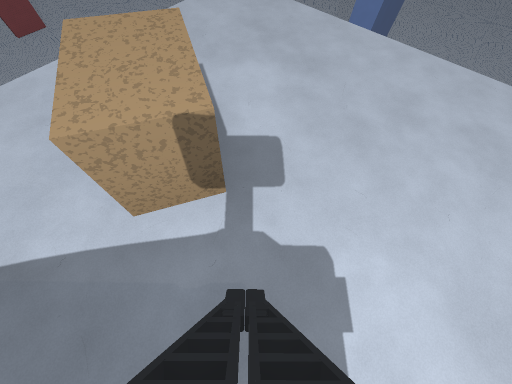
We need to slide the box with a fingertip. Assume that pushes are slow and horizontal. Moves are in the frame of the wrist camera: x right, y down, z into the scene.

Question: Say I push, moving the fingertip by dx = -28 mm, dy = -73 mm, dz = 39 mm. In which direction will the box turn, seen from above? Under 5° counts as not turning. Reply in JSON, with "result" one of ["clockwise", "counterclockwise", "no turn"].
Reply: {"result": "counterclockwise"}

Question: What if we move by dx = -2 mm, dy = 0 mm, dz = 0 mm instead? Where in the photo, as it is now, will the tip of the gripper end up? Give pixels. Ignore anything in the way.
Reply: (242, 296)

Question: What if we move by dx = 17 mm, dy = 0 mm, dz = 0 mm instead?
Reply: (280, 296)
